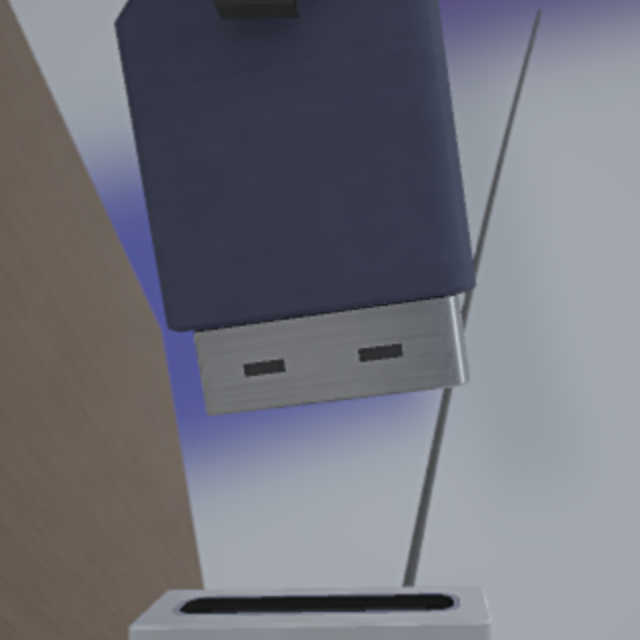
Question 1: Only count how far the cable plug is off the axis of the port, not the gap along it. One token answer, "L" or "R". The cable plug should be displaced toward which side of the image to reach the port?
L

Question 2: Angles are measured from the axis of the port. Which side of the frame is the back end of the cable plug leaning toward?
Left

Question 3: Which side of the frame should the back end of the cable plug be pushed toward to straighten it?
Right

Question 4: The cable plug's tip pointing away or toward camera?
away
